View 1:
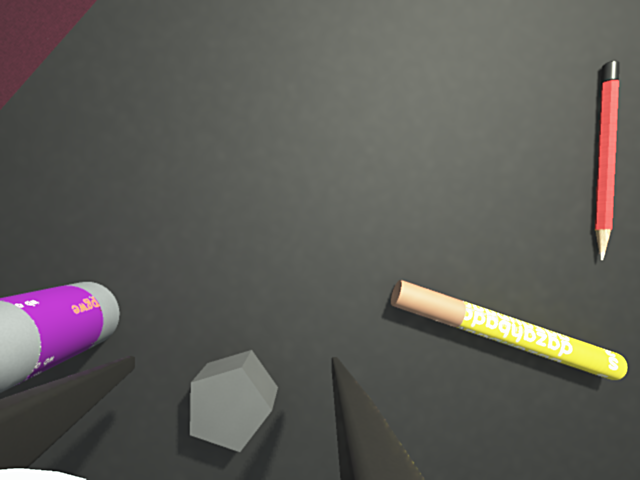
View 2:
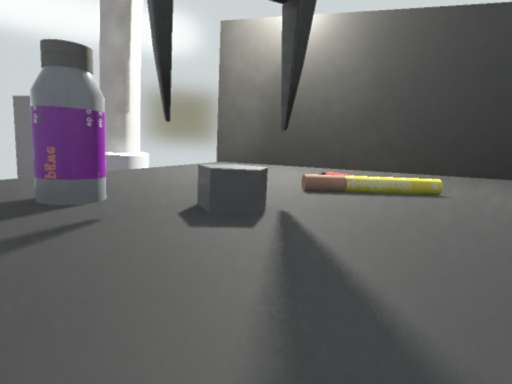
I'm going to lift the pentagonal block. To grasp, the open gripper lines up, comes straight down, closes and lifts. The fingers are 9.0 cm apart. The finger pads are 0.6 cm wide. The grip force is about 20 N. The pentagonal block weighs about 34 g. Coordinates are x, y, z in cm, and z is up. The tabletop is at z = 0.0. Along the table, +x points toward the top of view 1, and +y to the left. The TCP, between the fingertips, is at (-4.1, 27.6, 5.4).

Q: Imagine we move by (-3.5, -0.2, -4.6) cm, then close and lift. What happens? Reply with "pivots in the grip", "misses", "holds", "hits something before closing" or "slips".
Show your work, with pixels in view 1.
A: Open fingertips: (182, 388) and (331, 389)
Their height above the table: 0.8 cm
Way in: clear.
The fingers overlap it by 1.8 cm from their tips.
Width at the pads: 4.4 cm
Once gripped, the pads press on it head-on.
Weight: about 34 g
Center of mass: (233, 397), 0.3 cm horizontally from the middle of where it's gripped
The pads can hold that.
Answer: holds

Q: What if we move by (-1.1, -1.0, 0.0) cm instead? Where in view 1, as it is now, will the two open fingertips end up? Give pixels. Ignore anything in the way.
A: (156, 386) and (352, 387)

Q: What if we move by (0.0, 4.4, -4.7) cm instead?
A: (107, 331) and (256, 332)

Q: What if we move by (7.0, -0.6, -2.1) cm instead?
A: (169, 212) and (341, 213)

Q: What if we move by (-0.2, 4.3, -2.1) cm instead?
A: (75, 350) and (247, 351)
